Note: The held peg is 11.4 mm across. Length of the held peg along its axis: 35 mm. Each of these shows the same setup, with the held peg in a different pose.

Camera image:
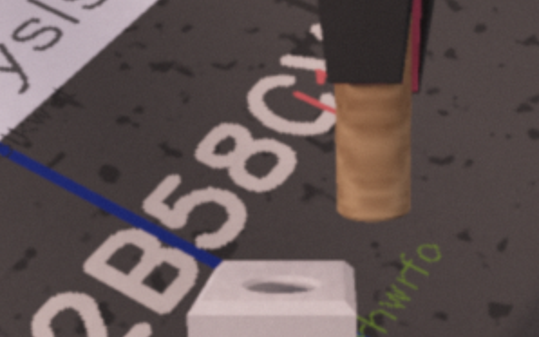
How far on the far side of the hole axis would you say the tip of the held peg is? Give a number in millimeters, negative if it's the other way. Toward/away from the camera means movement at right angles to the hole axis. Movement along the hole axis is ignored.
-4
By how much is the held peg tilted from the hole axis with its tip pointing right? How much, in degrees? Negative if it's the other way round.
1

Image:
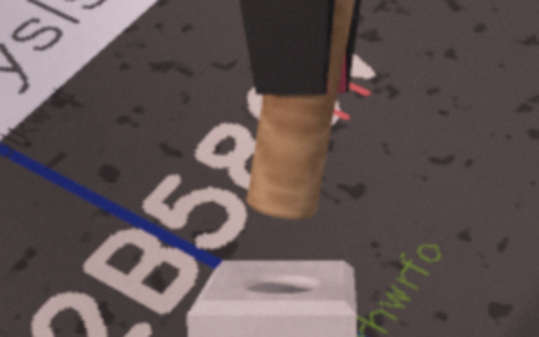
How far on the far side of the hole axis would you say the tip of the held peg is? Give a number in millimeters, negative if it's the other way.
2
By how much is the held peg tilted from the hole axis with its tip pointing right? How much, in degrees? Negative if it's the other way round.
-10

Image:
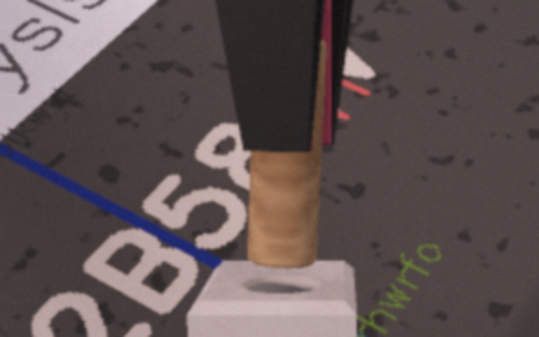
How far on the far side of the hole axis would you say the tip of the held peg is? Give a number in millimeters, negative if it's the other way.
3
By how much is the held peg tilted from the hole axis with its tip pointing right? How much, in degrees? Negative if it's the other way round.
-3

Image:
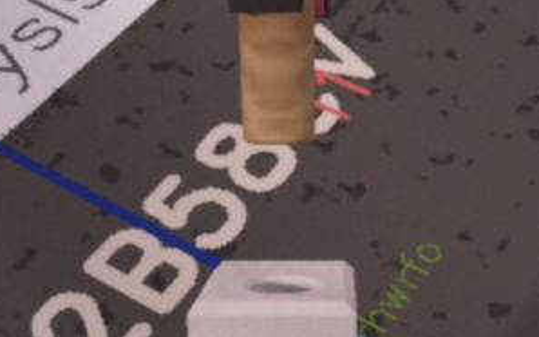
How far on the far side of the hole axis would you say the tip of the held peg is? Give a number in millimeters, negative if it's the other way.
0
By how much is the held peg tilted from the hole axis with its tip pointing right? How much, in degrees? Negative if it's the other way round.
0

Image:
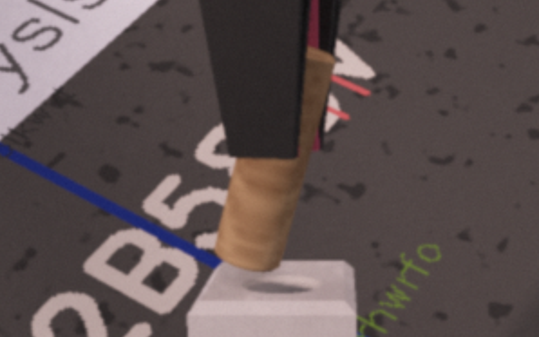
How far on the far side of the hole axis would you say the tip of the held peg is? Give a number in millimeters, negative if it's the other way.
5
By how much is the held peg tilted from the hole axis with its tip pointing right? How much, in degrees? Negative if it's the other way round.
-16

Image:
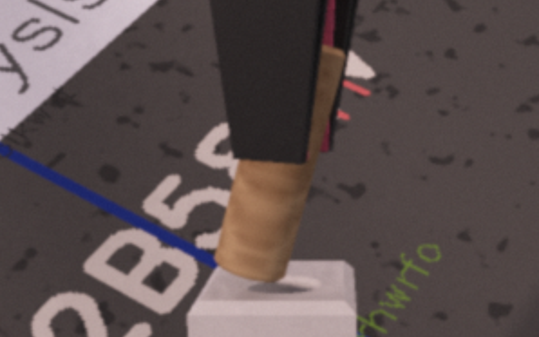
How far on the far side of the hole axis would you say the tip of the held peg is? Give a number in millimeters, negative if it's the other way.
-6
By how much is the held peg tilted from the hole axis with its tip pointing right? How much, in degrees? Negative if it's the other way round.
-16

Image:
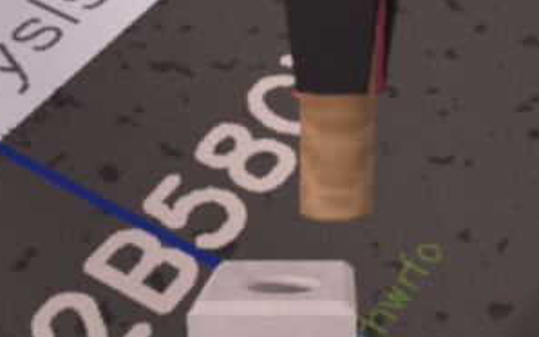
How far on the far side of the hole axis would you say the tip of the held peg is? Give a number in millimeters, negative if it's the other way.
-2
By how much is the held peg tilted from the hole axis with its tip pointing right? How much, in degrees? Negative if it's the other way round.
-1

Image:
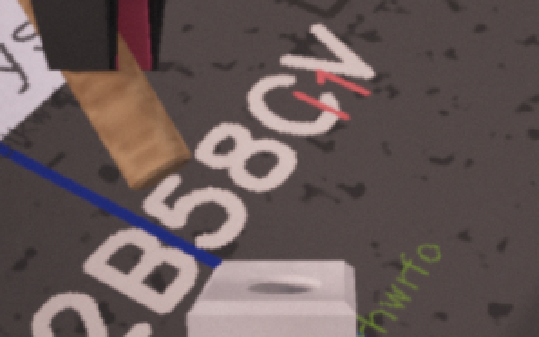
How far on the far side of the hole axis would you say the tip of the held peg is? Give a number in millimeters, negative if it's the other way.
8
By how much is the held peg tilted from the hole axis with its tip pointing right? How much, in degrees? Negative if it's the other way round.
29
